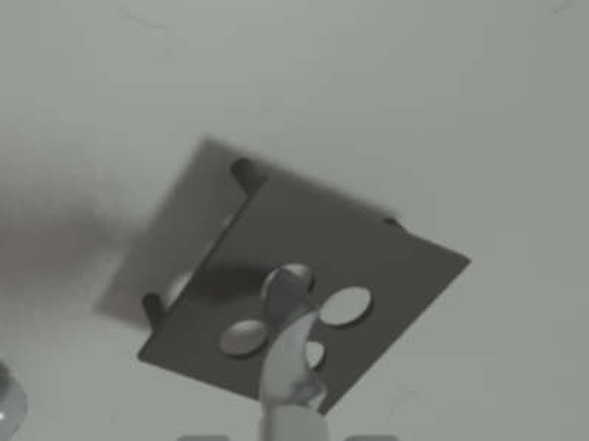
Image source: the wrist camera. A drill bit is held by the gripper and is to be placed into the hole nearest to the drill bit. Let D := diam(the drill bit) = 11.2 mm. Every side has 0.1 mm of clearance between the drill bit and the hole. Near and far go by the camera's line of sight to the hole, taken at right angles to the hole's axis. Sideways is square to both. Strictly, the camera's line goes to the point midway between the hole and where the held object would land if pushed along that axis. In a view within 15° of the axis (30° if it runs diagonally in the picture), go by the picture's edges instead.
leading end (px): (291, 287)
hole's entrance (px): (288, 286)
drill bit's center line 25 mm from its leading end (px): (292, 350)
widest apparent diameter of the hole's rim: 57 px
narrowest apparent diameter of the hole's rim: 40 px
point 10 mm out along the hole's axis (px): (304, 311)
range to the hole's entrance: 19.3 cm
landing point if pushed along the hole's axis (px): (289, 284)
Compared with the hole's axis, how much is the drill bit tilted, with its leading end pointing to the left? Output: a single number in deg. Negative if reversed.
-14.7
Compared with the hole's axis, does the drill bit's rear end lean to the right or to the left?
left
